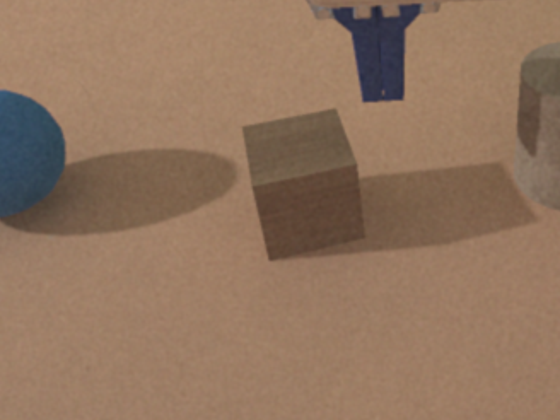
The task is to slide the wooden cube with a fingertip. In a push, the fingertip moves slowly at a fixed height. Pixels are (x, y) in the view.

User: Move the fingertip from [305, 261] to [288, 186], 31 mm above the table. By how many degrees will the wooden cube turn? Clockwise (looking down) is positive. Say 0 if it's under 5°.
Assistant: 14

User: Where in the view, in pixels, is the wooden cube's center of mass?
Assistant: [303, 182]

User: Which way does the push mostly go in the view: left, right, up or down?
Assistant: up
